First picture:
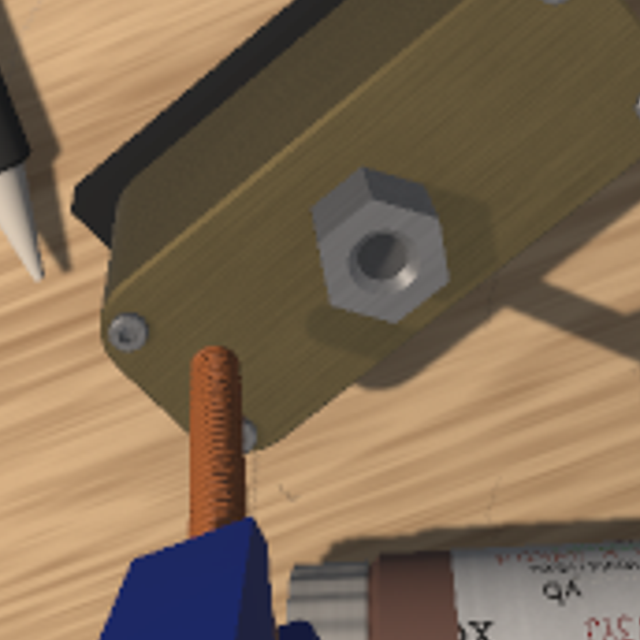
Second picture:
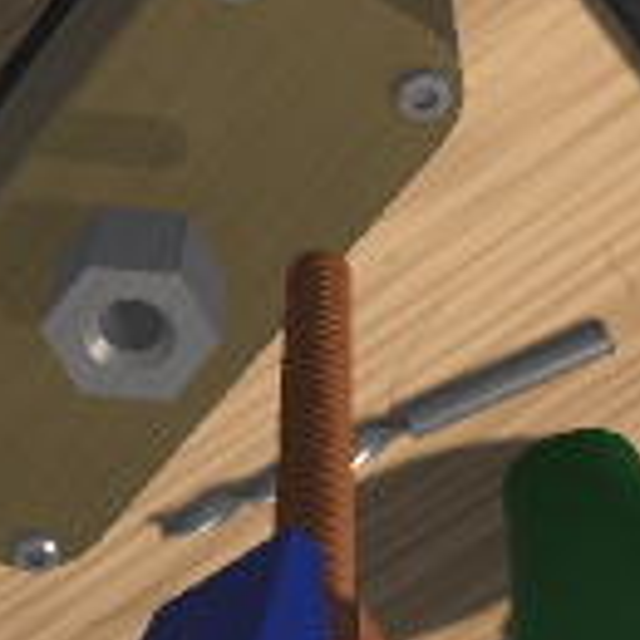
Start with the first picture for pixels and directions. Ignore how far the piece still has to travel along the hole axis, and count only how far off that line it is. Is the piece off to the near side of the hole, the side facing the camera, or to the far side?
far
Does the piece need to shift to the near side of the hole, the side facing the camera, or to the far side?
near
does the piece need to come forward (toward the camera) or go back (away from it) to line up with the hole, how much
forward, 5.5 mm
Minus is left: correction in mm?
22.3 mm
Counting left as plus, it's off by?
22.3 mm
